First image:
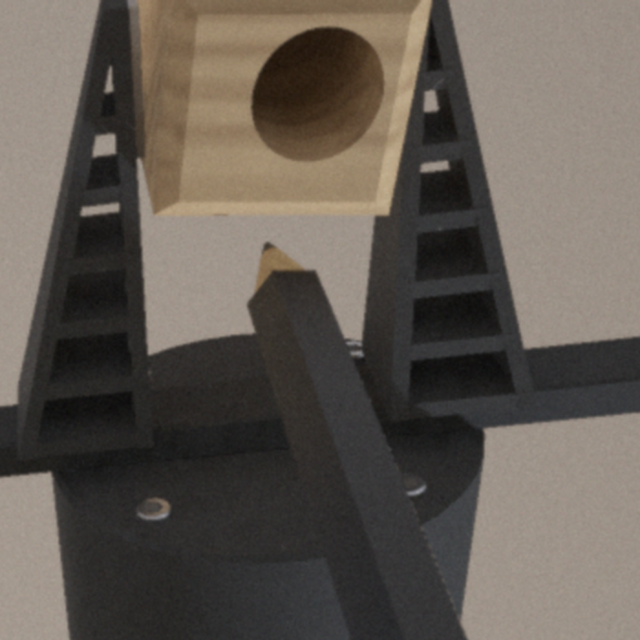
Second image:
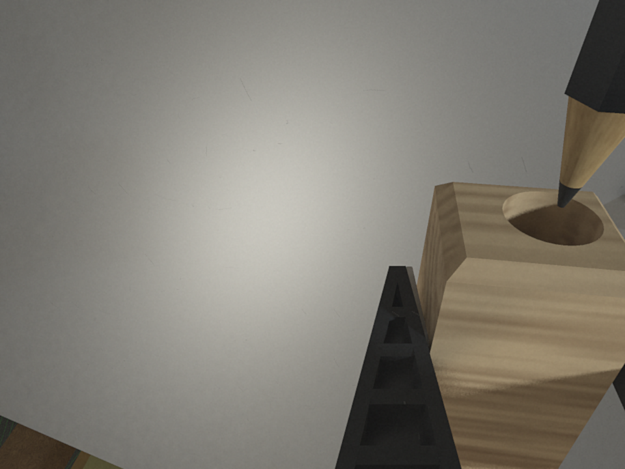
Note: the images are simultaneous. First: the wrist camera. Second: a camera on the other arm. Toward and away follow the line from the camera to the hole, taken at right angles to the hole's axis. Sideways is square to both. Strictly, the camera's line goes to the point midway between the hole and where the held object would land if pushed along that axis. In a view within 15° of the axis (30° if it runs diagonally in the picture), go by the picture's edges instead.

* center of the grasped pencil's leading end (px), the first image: [267, 245]
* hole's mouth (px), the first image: [317, 96]
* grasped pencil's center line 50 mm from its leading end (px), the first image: [362, 510]
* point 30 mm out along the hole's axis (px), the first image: [374, 192]
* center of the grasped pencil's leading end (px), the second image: [560, 205]
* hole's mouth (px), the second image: [551, 216]
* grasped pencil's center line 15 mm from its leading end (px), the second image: [614, 83]
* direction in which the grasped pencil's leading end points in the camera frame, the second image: [-0.02, 0.76, 0.65]
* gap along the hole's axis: 10.1 mm
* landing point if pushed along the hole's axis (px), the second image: [536, 269]
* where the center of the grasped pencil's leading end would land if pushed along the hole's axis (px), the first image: [254, 212]
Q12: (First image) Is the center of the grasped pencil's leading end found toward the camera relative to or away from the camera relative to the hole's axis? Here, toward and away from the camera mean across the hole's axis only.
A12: away
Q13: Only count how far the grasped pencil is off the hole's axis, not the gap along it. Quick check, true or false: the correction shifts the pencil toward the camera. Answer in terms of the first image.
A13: True
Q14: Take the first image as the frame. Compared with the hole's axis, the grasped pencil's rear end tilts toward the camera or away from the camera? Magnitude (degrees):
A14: away, 3.4°
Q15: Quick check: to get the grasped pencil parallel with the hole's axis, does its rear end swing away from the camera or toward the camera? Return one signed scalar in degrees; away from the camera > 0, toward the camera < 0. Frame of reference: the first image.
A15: -3.4
